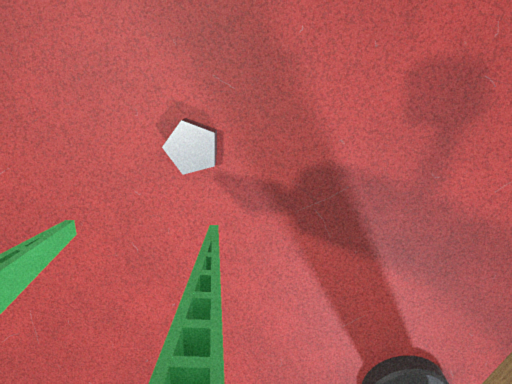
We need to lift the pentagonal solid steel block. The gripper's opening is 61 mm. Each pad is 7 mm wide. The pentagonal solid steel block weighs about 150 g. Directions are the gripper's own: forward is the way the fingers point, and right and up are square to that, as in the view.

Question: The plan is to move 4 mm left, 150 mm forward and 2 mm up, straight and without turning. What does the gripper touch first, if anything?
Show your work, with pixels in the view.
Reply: Path of the gripper's tip: (142, 229) to (194, 150)
Height above the table: 142 mm to -9 mm
After 143 mm, a finger hits the table at (233, 157).
Answer: The table
